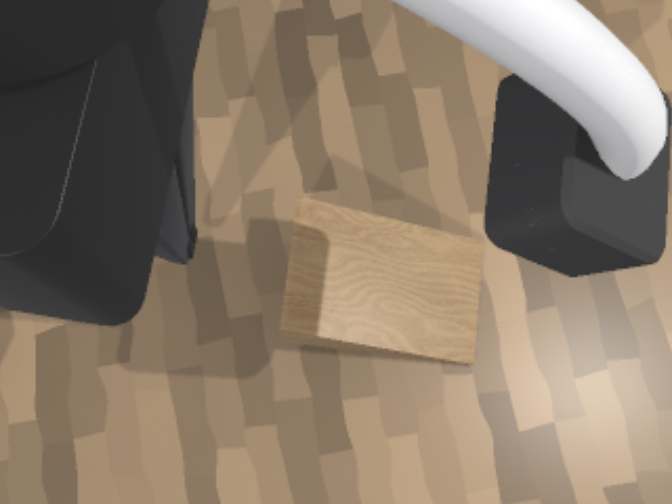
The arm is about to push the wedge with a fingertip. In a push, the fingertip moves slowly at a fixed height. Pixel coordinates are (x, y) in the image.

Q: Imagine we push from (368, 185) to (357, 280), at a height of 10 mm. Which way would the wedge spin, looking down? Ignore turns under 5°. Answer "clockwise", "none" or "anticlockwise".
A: none
